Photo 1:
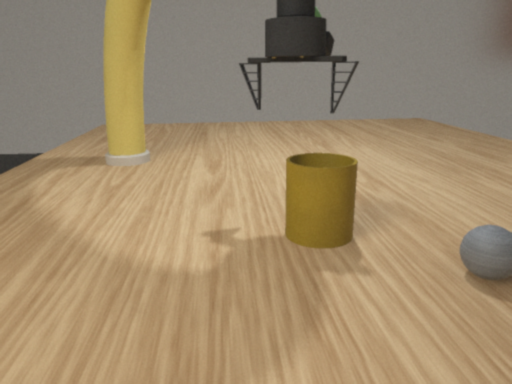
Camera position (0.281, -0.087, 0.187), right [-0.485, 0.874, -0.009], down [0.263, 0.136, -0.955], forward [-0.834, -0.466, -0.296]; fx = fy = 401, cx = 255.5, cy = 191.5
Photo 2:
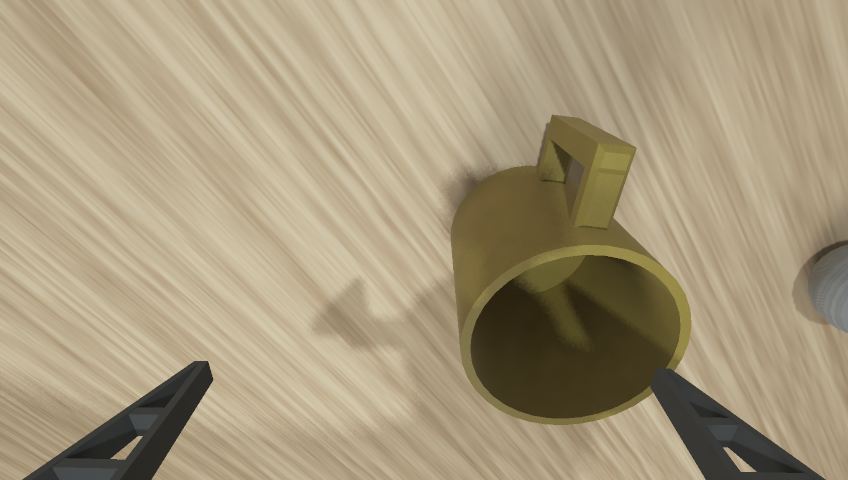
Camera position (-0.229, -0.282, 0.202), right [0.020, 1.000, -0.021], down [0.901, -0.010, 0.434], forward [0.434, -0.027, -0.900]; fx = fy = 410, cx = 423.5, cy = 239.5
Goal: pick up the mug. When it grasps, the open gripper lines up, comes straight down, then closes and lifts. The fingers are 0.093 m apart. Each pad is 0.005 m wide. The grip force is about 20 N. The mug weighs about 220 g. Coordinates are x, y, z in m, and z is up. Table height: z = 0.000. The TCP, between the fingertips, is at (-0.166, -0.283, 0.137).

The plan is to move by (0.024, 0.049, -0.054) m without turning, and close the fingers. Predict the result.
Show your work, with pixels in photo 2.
Open fingertips: (439, 312) and (706, 315)
Their height above the table: 0.083 m
Way in: clear.
The fingers overlap it by 0.006 m from their tips.
Width at the pads: 0.075 m
Once gripped, the pads press on it about 10° from head-on.
Weight: about 220 g
Center of mass: (542, 259), 0.009 m horizontally from the middle of where it's gripped
The pads can hold that.
Answer: It's held firmly, and lifts cleanly.
